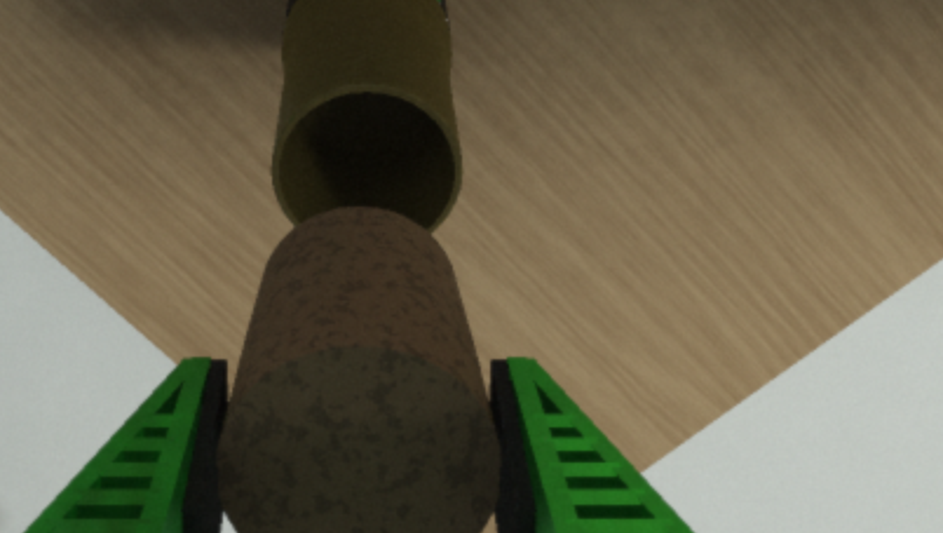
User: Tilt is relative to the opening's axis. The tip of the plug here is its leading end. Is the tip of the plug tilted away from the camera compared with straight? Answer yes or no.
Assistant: yes
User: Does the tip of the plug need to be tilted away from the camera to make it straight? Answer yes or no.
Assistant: no
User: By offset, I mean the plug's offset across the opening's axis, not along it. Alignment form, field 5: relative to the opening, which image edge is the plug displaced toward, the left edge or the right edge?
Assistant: Left edge
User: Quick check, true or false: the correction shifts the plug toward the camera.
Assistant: False
